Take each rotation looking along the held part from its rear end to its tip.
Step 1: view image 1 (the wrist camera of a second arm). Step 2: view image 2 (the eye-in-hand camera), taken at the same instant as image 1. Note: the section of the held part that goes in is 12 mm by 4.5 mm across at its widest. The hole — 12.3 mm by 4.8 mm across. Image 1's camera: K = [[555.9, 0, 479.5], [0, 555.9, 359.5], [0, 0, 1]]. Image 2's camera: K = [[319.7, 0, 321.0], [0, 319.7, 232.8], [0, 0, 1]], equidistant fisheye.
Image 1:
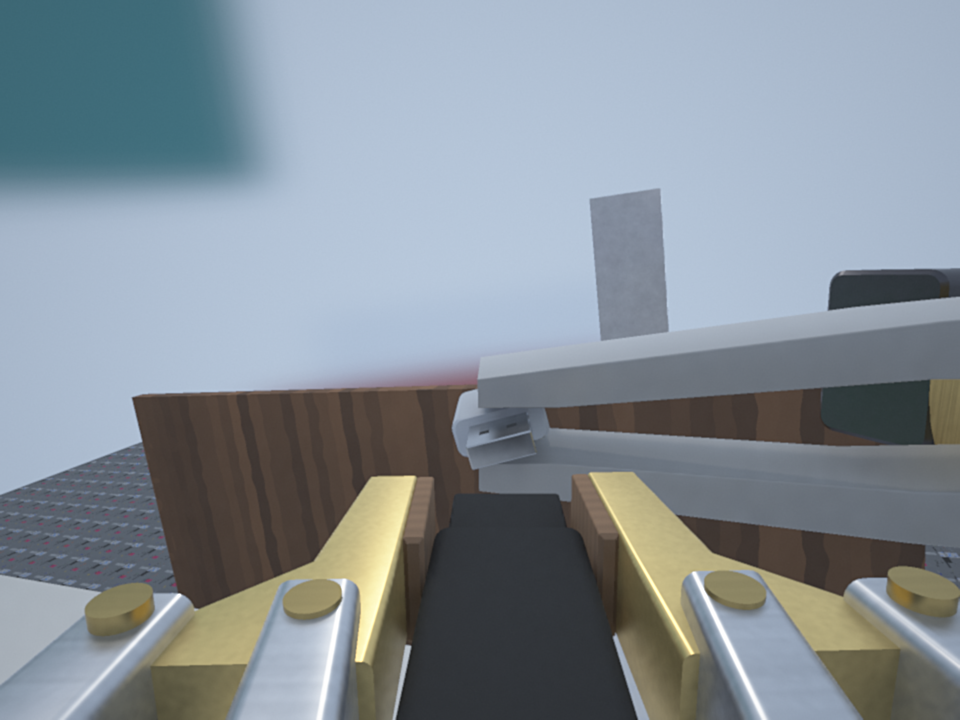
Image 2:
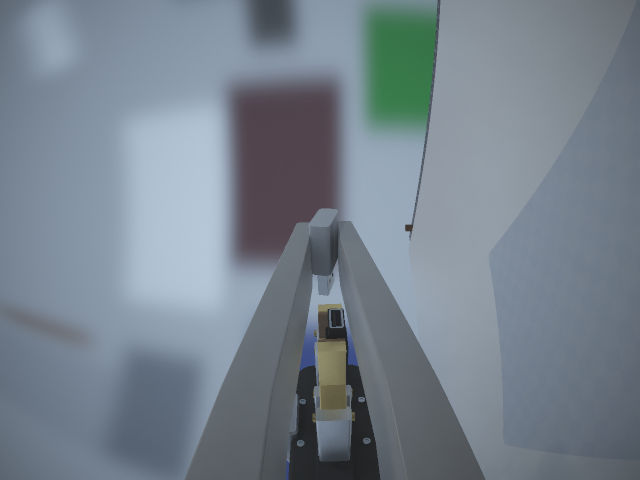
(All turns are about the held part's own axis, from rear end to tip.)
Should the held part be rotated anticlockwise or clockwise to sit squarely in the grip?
Anticlockwise
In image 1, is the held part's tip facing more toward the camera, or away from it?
Toward
